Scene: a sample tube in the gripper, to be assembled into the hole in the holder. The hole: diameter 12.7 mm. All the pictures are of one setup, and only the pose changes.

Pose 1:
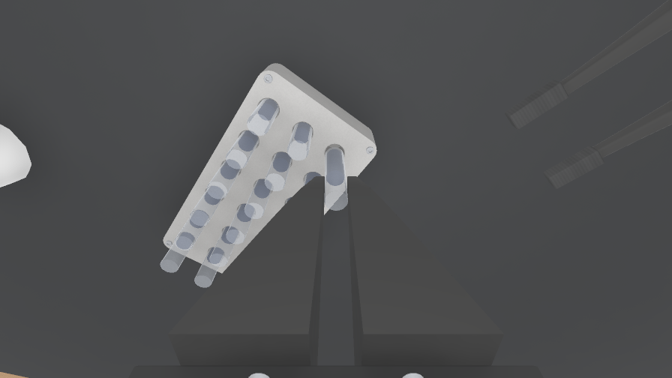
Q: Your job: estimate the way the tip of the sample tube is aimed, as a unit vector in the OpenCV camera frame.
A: [-0.02, -0.53, 0.85]

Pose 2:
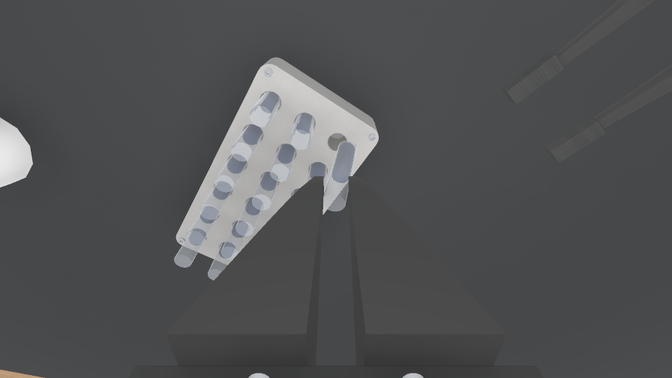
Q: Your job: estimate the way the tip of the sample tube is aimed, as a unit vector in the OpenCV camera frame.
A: [0.16, -0.63, 0.76]

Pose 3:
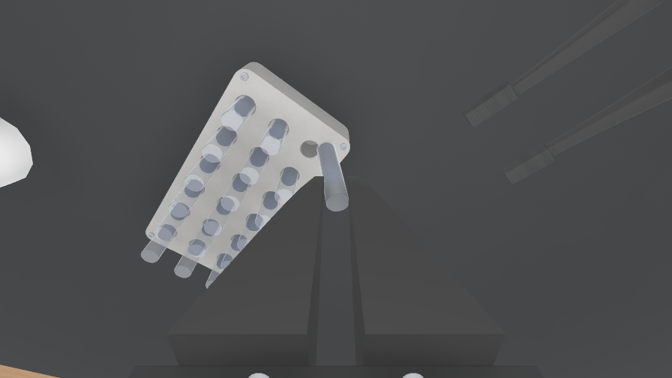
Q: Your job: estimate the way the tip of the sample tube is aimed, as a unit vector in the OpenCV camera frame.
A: [-0.14, -0.62, 0.77]

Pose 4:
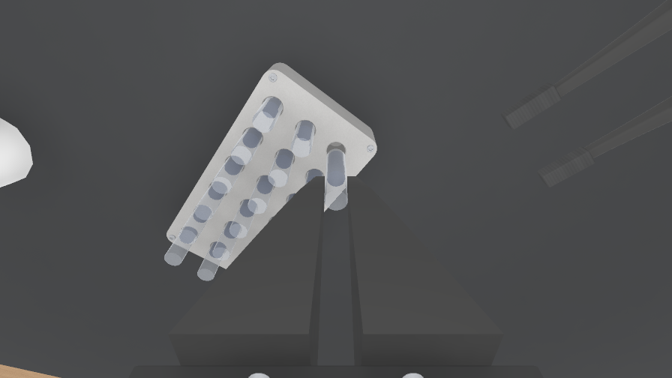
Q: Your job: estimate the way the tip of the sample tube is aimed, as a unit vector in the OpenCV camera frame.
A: [0.00, -0.50, 0.86]

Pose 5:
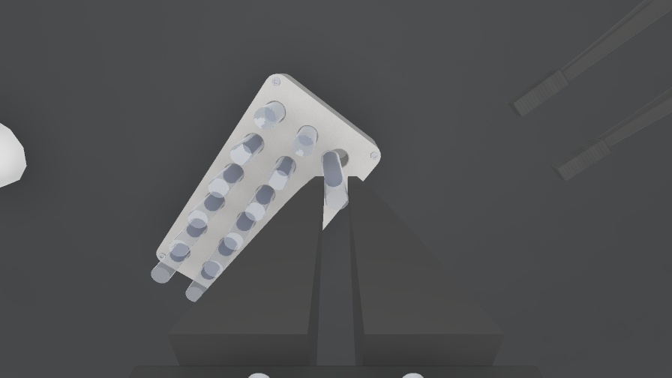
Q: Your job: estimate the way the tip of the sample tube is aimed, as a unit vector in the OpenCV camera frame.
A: [-0.08, -0.49, 0.87]

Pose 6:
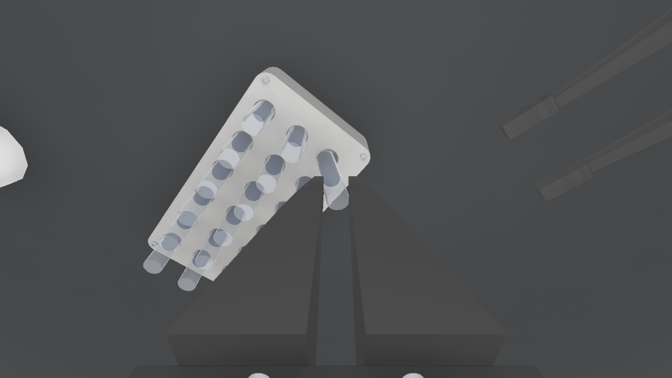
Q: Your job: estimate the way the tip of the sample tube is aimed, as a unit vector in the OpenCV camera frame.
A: [-0.16, -0.49, 0.86]

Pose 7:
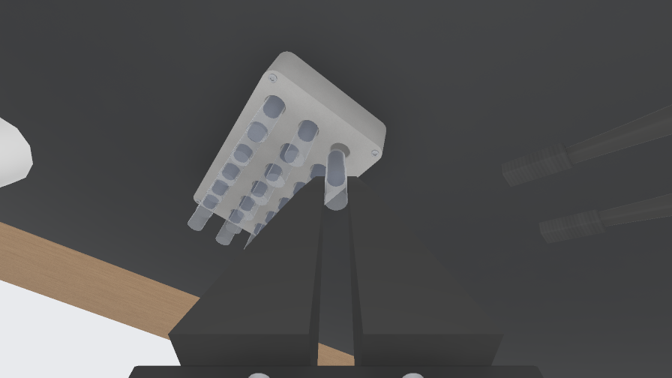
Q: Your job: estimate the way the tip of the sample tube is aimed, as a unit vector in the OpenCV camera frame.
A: [0.00, -0.50, 0.86]
